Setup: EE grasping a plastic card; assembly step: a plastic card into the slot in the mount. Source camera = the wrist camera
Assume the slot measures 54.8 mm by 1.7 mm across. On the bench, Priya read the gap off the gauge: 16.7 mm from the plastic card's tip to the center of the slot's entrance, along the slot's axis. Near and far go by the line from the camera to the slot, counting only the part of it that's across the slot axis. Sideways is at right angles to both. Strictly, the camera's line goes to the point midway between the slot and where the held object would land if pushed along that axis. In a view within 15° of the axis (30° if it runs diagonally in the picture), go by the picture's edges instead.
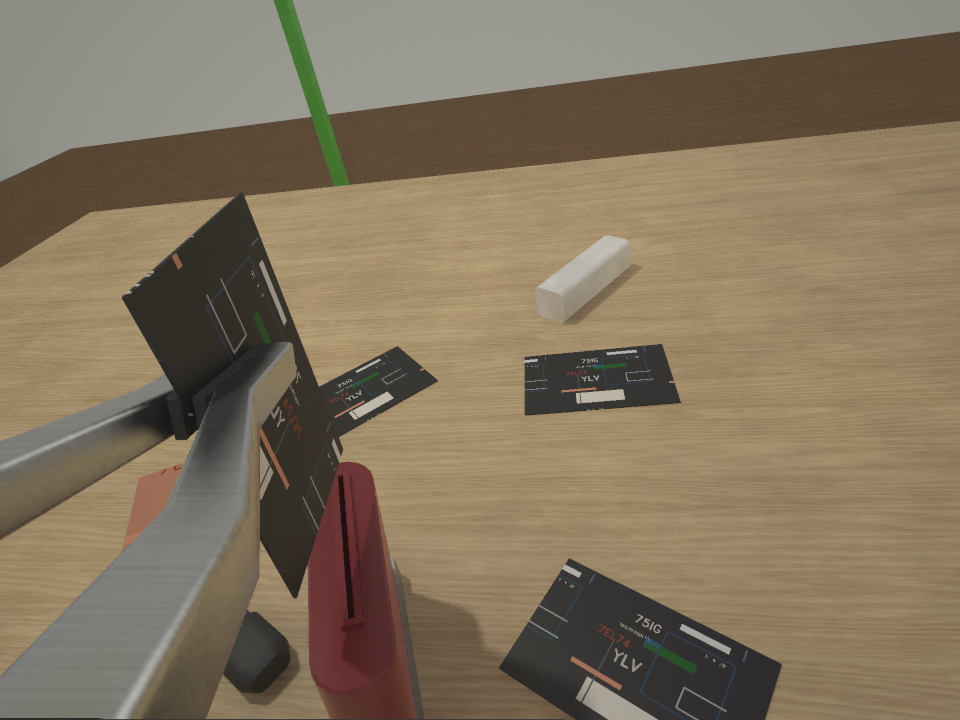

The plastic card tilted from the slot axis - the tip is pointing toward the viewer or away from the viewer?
Toward
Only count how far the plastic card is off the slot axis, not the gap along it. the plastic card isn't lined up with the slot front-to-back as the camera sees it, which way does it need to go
back, away from the camera
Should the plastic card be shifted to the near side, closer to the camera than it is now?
No
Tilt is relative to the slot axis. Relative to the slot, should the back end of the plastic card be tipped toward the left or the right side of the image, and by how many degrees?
Toward the right side, 5 degrees
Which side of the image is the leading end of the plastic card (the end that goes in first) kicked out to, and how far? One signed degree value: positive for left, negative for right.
-5°
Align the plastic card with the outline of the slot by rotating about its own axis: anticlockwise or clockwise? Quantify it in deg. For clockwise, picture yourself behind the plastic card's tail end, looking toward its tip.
Anticlockwise, 15°
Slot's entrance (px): (344, 538)
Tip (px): (322, 514)
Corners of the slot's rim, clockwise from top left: (337, 477), (342, 476), (354, 614), (347, 616)
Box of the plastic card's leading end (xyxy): [295, 452, 342, 594]
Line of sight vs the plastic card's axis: 47°
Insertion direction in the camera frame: [0.03, 0.81, 0.58]
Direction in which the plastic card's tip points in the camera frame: [0.14, 0.82, 0.56]
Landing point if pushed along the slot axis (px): (333, 550)
